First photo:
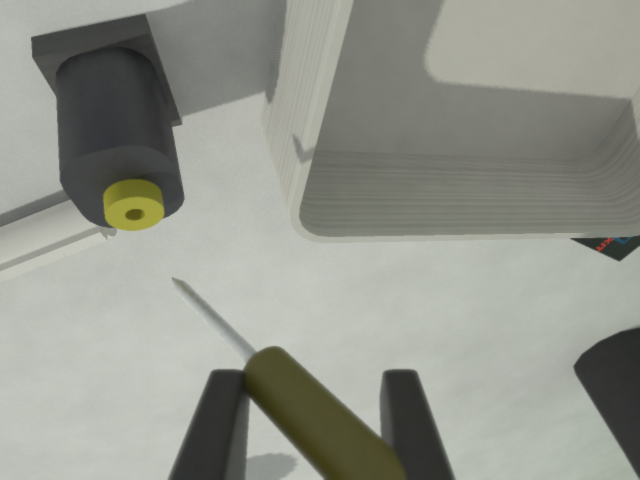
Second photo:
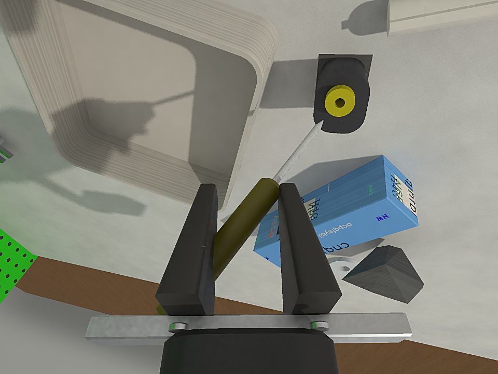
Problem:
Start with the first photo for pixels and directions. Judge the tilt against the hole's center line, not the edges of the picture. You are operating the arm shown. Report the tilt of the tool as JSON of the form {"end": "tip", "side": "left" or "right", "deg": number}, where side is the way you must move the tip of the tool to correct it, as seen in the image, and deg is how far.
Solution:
{"end": "tip", "side": "right", "deg": 19}

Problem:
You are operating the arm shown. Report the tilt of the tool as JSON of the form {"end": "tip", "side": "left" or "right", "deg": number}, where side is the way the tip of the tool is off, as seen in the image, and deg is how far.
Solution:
{"end": "tip", "side": "left", "deg": 19}

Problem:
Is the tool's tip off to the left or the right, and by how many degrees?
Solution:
The left, 19°

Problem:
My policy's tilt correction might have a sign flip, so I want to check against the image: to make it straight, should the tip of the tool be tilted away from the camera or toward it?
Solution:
The tip should be tilted toward the camera.

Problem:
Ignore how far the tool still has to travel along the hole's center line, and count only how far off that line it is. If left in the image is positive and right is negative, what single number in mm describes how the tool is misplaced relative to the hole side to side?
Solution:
-6.4 mm

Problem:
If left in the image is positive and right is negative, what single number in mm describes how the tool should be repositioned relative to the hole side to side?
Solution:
+6.4 mm

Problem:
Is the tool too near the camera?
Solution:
Yes
